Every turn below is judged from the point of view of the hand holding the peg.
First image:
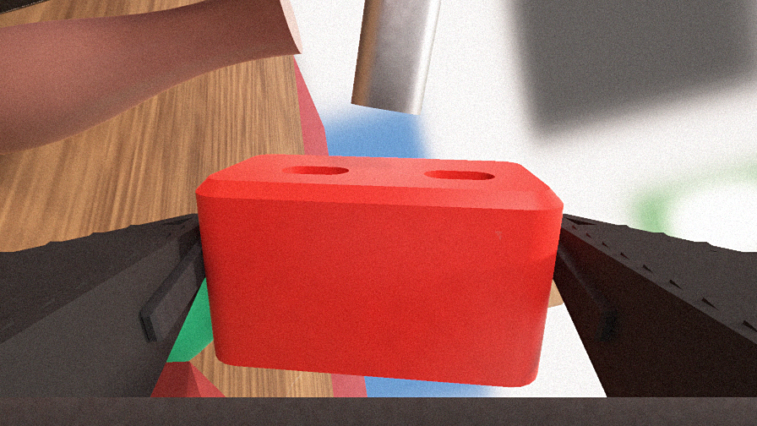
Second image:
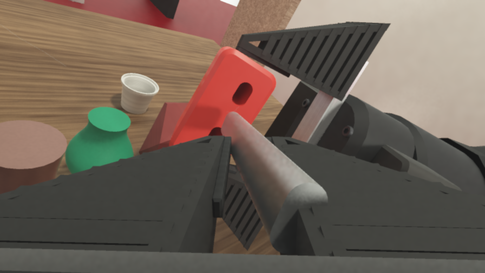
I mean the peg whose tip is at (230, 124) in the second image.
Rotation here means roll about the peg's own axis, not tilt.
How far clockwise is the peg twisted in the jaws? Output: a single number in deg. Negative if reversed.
22
